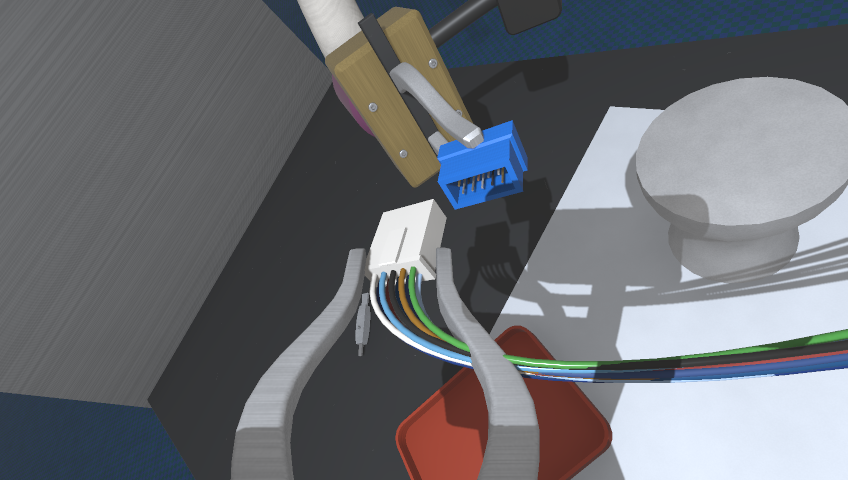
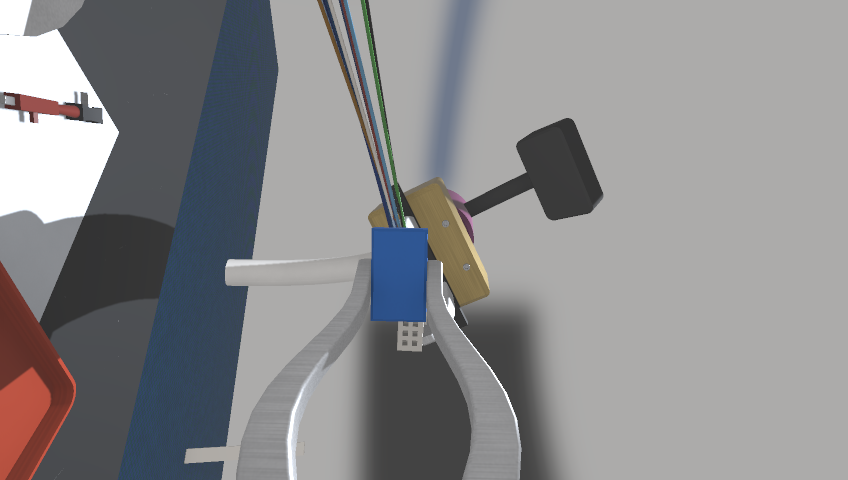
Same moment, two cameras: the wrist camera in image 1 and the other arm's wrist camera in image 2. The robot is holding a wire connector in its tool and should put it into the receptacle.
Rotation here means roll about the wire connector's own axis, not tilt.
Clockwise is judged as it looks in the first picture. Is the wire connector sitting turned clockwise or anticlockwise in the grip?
Anticlockwise
